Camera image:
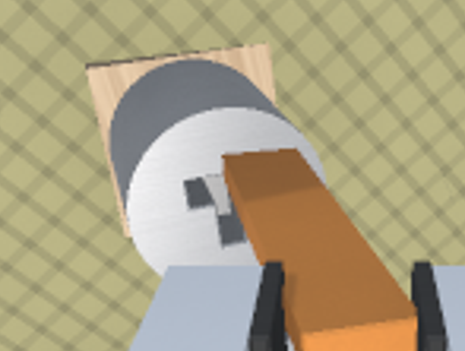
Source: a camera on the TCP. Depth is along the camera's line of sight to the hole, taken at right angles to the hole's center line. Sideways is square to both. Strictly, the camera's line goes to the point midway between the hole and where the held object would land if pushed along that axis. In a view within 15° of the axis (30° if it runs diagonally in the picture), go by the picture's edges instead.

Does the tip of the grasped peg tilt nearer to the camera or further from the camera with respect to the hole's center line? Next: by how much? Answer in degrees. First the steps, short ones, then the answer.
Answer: If it were straight, the grasped peg would be seen about 26° from end-on
It's seen about 22° from end-on
Its rear end leans 26 - 22 = 4° nearer to the camera, so its tip points further from the camera
So: 4 degrees further

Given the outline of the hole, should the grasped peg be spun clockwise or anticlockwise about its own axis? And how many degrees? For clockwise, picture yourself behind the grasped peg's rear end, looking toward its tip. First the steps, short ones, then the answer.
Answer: Across its tip, its midline runs from (226, 189) to (295, 182)
Matched to the hole, that would run from (227, 191) to (295, 180)
So it's rolled about 4° clockwise
So: 4 degrees anticlockwise

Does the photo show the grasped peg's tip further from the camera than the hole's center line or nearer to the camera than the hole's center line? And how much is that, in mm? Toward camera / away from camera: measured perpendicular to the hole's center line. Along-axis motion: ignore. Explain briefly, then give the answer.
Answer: Tip at (261, 185), hole at (229, 209)
Gap along the axis ≈ 1.9 mm
Pushed straight in, it lands at (259, 182)
Its miss has a component of 8.2 px nearer to the camera
Scale that way ≈ 4.47 px/mm
Offset = 8.2 / 4.47 = 1.8 mm
So: 1.8 mm nearer

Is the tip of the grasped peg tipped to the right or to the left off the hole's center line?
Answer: Right
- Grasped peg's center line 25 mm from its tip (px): (287, 234)
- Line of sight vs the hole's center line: 26 degrees
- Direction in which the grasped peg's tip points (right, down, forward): [-0.28, -0.44, 0.85]
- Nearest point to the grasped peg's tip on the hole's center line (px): (231, 213)
